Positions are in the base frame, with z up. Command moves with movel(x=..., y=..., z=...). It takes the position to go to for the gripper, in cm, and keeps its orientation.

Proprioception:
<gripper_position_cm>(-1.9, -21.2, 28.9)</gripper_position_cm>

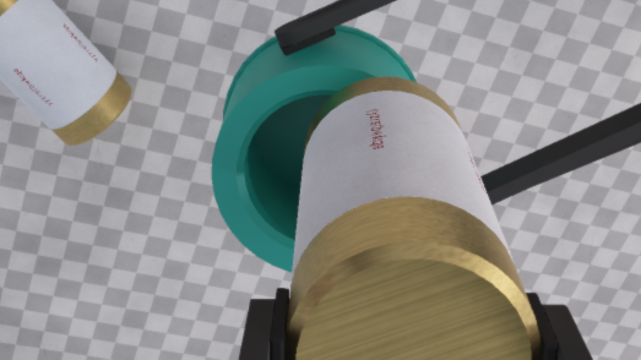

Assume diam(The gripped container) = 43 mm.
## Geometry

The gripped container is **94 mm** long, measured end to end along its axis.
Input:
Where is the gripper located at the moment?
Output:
(-1.9, -21.2, 28.9)

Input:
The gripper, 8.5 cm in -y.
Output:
movel(x=-1.9, y=-29.7, z=28.9)
